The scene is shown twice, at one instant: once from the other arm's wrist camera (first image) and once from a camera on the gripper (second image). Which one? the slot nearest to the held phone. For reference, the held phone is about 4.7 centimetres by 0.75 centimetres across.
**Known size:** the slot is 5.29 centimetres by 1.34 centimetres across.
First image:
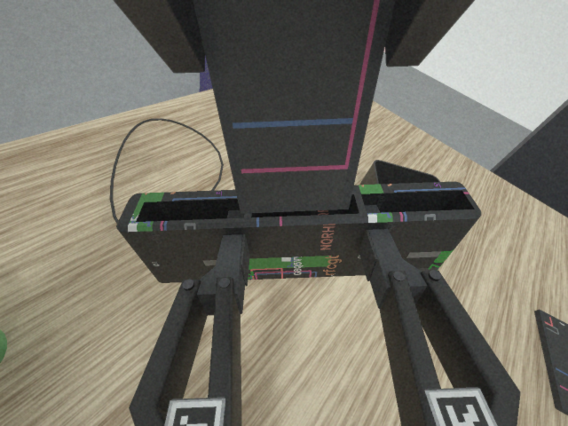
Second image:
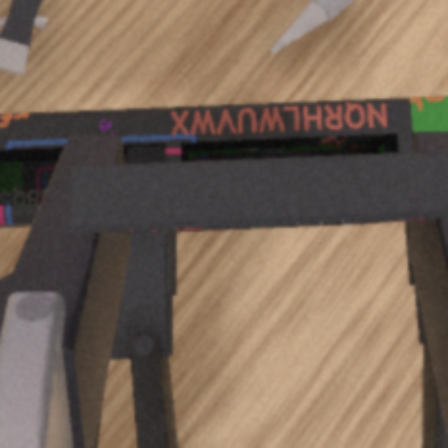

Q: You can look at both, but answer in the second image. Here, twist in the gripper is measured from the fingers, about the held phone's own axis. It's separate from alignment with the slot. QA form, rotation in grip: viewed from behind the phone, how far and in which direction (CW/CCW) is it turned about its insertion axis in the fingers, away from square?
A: 2° CCW
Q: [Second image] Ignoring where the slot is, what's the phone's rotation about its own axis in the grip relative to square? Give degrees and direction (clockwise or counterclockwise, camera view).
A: 2° counterclockwise
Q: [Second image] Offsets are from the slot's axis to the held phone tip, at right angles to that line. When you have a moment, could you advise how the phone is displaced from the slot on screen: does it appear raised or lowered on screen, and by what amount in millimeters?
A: Lowered, 11.1 mm
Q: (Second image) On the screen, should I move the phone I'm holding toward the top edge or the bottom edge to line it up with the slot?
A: top
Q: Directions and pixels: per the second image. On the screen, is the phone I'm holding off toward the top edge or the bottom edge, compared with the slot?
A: bottom
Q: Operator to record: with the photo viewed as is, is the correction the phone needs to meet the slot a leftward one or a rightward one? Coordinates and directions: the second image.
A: Rightward
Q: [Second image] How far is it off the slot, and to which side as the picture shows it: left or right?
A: 5.4 mm to the left
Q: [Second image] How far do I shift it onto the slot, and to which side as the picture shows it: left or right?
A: 5.4 mm to the right
